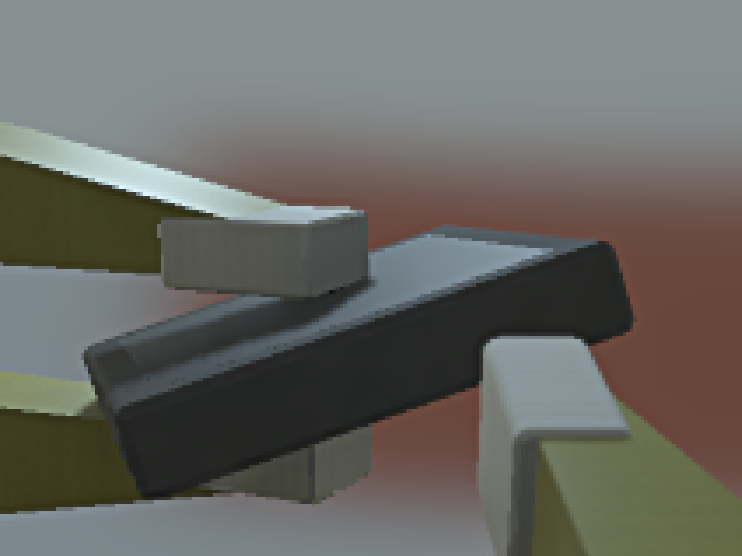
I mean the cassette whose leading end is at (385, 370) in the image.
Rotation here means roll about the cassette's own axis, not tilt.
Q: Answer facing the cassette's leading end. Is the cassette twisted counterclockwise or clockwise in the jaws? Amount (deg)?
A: 15 degrees counterclockwise
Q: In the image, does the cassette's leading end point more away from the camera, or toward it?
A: Toward
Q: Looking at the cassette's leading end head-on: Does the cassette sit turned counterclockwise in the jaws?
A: Yes
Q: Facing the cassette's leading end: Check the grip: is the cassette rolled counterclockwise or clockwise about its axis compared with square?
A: Counterclockwise
